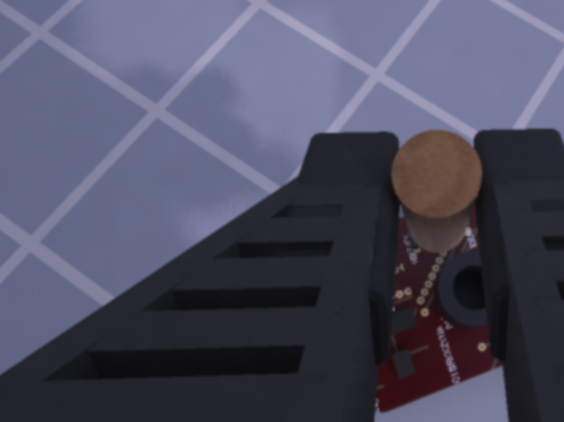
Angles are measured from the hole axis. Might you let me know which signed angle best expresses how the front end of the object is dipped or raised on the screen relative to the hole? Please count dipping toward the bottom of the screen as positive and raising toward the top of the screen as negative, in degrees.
-3°
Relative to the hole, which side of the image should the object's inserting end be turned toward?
Left
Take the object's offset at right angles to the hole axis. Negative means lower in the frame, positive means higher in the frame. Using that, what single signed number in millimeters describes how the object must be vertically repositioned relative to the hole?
-4 mm
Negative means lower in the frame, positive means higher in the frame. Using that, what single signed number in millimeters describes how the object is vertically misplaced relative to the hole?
+4 mm
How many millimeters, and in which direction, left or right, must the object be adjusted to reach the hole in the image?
11 mm, right
